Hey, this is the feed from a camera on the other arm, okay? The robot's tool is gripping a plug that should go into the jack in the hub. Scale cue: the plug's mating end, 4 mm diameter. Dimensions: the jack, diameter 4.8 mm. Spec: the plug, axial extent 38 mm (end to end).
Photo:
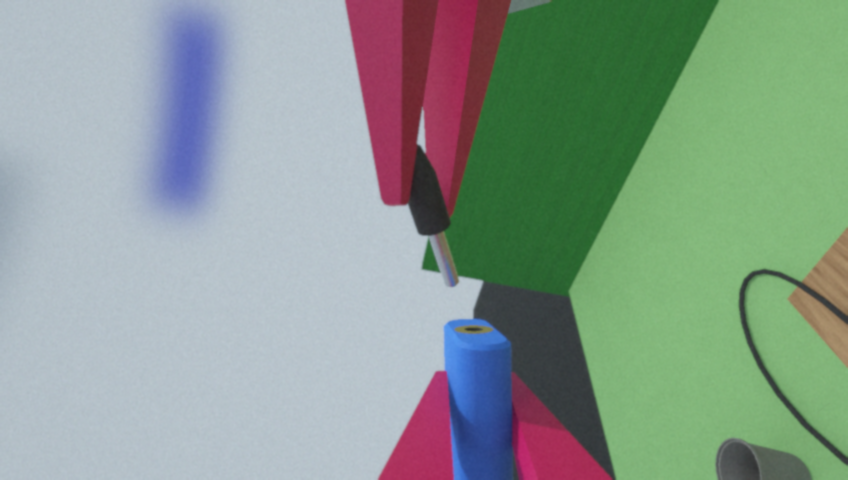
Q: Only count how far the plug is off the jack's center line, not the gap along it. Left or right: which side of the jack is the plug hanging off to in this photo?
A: left
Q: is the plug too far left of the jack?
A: yes
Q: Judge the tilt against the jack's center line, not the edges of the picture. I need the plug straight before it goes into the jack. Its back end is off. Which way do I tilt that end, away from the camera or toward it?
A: Away from the camera.
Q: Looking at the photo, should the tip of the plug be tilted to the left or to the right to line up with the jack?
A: To the left.
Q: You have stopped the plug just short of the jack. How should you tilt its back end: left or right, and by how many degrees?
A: Right, 13°
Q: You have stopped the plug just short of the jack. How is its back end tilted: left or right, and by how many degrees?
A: Left, 13°
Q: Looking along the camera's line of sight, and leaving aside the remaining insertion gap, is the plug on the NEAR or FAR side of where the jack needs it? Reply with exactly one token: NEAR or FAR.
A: FAR
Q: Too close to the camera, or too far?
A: Too far.
